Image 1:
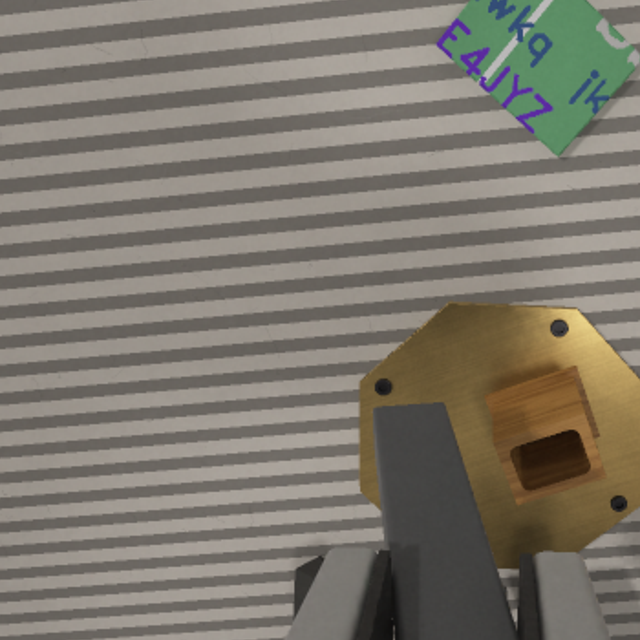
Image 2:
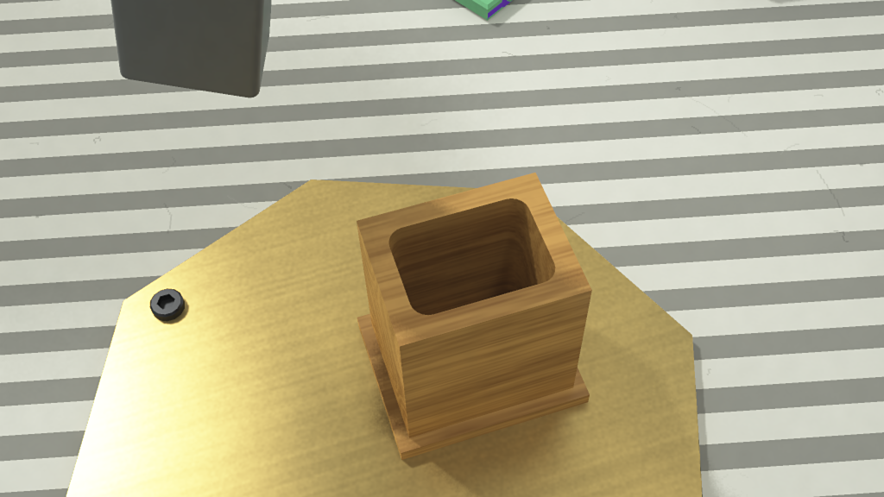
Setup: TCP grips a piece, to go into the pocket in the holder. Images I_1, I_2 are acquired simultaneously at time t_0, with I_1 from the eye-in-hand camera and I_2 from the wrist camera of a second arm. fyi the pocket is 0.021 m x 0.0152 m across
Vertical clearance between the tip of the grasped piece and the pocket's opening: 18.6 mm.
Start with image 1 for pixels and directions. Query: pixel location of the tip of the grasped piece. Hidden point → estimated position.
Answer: (409, 425)
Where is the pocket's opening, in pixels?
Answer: (550, 460)
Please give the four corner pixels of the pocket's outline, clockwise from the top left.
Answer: (507, 449), (577, 427), (592, 471), (524, 492)
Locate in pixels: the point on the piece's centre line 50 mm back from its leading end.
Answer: (436, 552)
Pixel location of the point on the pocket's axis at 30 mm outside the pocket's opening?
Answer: (560, 517)
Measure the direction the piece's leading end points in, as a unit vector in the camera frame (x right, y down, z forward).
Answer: [-0.19, -0.38, 0.90]
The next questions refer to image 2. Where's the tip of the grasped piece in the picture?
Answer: (196, 55)
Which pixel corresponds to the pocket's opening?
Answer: (471, 254)
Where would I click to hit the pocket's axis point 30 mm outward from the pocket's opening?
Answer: (472, 111)
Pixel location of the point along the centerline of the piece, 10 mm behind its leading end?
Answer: (195, 5)
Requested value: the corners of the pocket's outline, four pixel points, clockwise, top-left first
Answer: (384, 232), (522, 194), (561, 277), (415, 319)
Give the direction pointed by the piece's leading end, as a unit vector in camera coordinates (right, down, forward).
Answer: [-0.18, 0.48, 0.86]
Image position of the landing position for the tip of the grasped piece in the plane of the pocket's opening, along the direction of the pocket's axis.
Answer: (222, 142)
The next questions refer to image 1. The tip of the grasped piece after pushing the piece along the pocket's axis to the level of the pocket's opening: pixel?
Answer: (416, 396)
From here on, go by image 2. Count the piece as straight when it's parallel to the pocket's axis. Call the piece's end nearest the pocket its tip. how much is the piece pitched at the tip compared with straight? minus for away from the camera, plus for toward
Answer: -7°
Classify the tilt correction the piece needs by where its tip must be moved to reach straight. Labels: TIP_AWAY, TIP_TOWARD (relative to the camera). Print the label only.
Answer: TIP_TOWARD
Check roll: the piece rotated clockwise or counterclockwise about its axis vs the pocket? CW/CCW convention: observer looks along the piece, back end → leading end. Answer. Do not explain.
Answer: Clockwise
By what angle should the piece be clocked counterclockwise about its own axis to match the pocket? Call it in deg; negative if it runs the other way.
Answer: 21
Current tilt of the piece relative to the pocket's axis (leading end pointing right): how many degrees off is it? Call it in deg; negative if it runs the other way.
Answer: -11
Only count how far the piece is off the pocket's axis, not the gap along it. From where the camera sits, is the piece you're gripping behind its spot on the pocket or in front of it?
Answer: Behind
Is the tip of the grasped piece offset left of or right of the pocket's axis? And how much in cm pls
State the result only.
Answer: Left, 3.31 cm
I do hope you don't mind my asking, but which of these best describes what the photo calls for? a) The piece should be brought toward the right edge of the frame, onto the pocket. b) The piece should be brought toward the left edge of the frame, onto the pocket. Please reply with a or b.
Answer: a
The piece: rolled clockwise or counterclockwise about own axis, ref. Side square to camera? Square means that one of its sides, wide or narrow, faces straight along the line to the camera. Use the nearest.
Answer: Clockwise
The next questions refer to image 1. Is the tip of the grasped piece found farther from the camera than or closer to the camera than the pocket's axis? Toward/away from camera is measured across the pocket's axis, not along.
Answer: Closer
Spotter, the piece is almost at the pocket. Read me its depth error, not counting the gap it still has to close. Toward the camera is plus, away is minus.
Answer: +19.3 mm
